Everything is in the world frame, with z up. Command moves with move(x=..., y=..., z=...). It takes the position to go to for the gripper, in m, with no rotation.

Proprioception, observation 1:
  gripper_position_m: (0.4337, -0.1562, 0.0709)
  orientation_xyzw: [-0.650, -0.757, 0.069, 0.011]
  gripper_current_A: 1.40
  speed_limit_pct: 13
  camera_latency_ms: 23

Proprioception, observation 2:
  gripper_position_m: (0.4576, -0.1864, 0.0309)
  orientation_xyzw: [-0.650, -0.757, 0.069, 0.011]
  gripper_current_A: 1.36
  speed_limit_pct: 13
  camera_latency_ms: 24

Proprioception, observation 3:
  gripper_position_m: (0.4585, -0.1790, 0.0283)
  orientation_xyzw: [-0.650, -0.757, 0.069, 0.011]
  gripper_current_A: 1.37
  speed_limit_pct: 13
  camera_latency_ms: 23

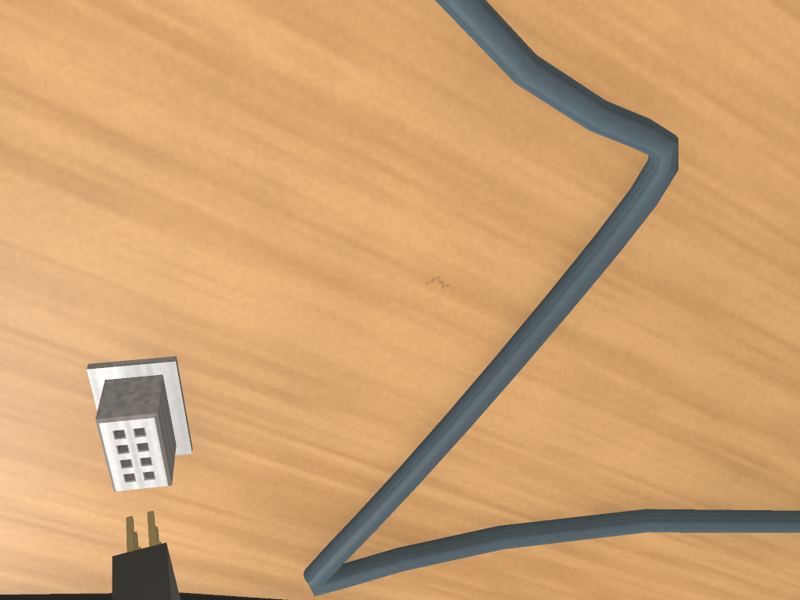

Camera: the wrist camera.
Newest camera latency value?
23 ms

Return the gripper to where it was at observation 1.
move(x=0.4337, y=-0.1562, z=0.0709)

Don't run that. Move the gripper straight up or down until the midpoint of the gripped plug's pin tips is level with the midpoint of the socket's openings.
move(x=0.4585, y=-0.1790, z=0.0191)
